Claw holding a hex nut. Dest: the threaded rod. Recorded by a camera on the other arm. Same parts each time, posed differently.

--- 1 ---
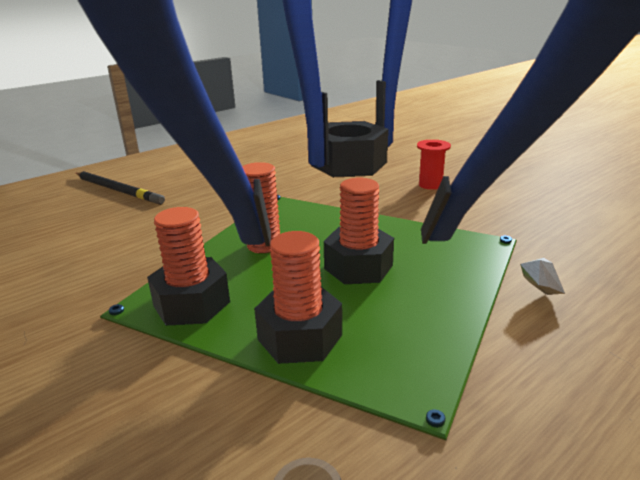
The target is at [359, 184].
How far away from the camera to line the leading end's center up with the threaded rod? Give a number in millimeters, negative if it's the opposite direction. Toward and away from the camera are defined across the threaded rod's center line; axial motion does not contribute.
-1
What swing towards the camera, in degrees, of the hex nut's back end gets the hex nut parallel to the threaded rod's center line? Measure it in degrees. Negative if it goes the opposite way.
0
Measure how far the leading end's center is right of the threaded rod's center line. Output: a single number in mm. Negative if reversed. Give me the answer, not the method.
-5
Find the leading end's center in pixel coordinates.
[349, 165]

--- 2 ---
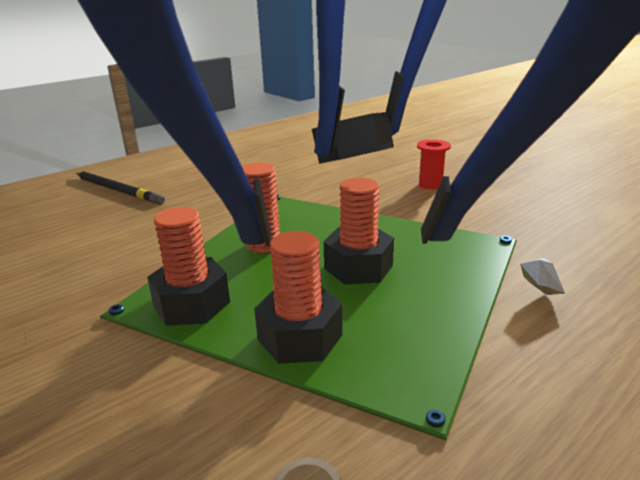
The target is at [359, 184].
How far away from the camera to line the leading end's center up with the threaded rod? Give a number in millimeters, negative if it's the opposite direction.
-2
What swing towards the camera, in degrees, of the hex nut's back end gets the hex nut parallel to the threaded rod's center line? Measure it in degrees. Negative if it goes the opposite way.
+18
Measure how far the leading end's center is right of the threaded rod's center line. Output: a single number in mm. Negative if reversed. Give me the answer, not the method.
-1
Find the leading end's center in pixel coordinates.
[356, 155]

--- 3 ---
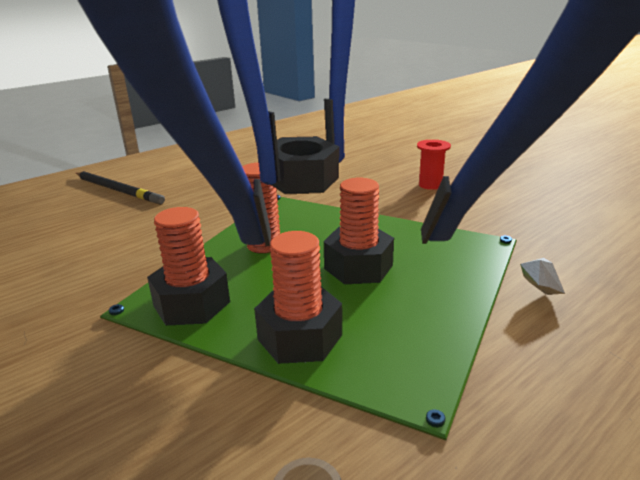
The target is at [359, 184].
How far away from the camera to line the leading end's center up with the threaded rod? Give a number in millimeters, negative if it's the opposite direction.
-4
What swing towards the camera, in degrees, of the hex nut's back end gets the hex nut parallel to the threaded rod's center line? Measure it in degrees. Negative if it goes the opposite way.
-2
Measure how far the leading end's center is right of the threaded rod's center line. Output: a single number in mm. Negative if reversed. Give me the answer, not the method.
-28
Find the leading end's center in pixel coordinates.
[301, 180]

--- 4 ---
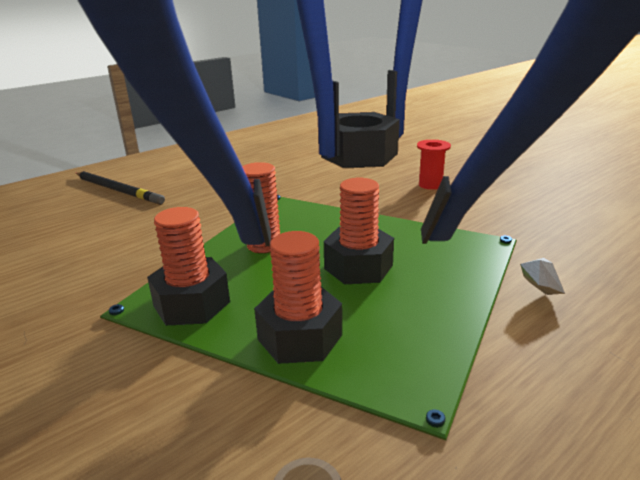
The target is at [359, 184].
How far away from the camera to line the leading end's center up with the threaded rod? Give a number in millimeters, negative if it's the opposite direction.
0
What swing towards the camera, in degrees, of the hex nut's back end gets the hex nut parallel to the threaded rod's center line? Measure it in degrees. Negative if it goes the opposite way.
0
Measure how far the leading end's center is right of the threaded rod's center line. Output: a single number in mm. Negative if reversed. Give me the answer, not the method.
0
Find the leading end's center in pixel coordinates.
[359, 156]

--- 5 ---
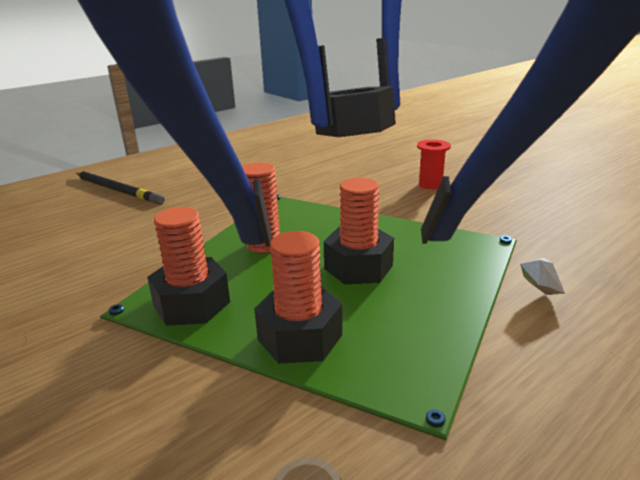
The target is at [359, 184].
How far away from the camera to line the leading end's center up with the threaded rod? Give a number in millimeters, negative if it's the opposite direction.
+3
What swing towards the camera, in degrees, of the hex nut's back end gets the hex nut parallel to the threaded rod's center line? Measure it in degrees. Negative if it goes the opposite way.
+7
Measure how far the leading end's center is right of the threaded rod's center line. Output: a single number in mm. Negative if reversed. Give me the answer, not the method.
-2
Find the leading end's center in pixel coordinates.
[355, 129]

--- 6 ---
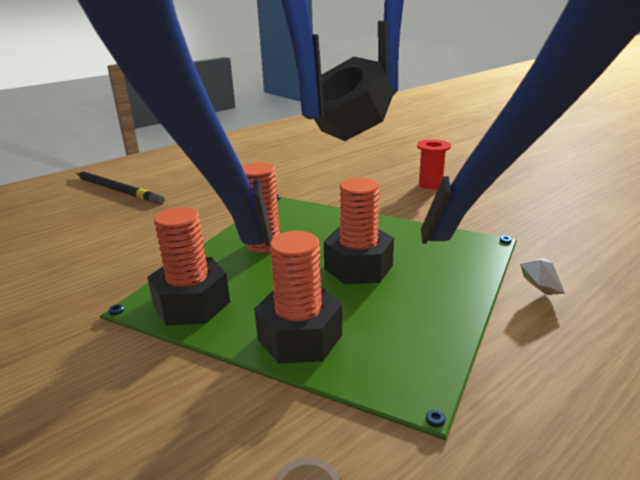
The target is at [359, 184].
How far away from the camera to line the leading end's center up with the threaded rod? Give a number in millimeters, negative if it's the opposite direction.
+3
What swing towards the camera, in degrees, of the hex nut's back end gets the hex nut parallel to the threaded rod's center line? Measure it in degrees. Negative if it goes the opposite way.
-21
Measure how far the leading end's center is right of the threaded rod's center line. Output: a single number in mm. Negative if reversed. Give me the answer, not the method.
-1
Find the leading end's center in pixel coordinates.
[357, 113]

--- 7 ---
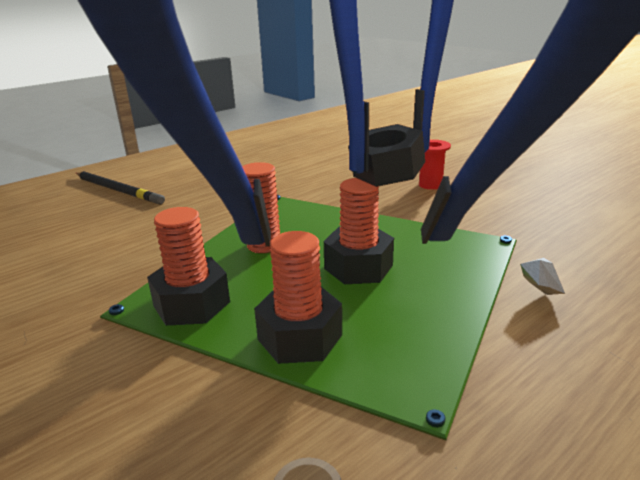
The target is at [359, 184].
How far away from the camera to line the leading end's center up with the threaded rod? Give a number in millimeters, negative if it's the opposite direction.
-12
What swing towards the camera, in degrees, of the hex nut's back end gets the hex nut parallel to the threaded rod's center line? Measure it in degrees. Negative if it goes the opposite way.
-5
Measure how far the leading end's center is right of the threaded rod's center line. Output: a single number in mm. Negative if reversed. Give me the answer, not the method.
+15
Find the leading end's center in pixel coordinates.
[389, 169]
